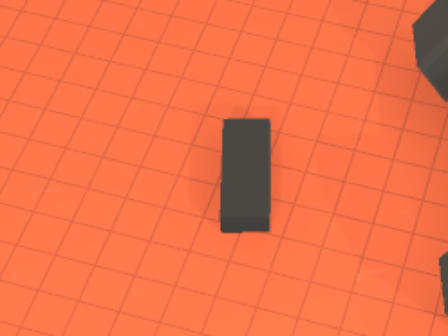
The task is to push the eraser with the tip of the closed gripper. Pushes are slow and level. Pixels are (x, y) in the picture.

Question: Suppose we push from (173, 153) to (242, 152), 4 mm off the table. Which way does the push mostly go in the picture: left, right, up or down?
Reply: right

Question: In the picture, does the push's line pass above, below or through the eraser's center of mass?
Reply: Above it

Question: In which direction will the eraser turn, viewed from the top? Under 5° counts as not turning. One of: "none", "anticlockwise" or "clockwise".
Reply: clockwise
